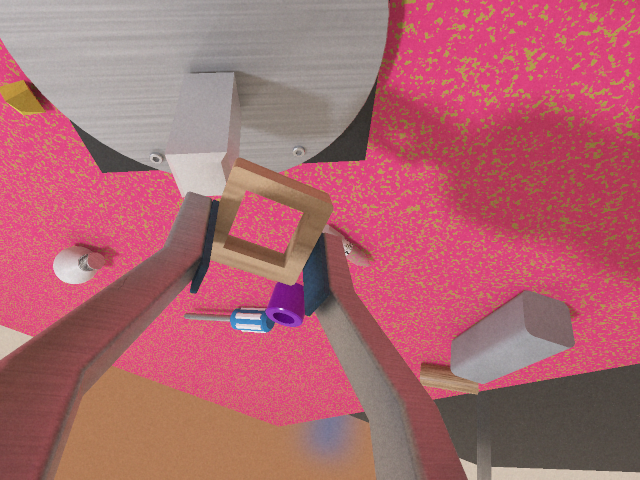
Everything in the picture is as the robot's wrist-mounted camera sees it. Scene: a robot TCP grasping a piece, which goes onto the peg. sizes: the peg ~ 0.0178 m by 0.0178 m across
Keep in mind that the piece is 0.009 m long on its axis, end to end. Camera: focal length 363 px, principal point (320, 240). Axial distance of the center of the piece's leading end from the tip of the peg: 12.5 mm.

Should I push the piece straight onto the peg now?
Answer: Not yet. Tilt the piece's rear end 4° right and 24° farther from the camera, pivoting on its leading end. Turn it 27° counterclockwise, as seen from its rear end. Shift the piece 20 mm left and 1 mm closer to the camera. Then push it straight on.
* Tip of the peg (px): (202, 180)
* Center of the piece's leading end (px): (267, 218)
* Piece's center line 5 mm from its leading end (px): (266, 225)
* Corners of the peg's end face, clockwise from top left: (172, 164), (220, 162), (229, 194), (185, 197)
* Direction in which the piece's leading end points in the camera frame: [-0.11, -0.48, 0.87]
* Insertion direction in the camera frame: [-0.09, -0.80, 0.59]
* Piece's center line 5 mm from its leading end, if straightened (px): (267, 231)
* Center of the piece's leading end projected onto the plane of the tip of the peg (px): (266, 189)
